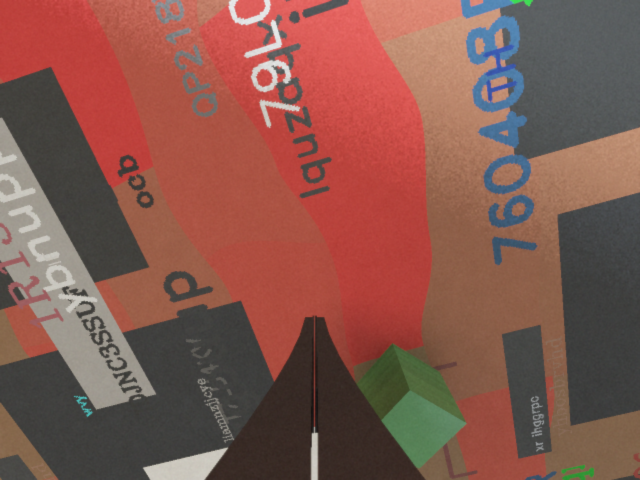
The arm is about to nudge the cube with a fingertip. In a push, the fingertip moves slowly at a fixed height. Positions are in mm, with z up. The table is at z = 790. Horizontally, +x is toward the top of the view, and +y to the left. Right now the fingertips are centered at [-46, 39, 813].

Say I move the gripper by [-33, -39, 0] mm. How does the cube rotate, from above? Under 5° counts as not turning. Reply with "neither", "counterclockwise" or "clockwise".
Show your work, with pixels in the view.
The push goes from [314, 333] to [407, 401].
In the view, it goes mostly right.
The center of mass is at [405, 402]. Projected to the push's height, it's at [410, 417].
The push's line passes above the center of mass.
Pushing right, above the center of mass, turns it clockwise.
Answer: clockwise

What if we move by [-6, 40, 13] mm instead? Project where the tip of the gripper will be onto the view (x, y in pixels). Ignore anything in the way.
[199, 370]

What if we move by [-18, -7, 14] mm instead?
[333, 397]
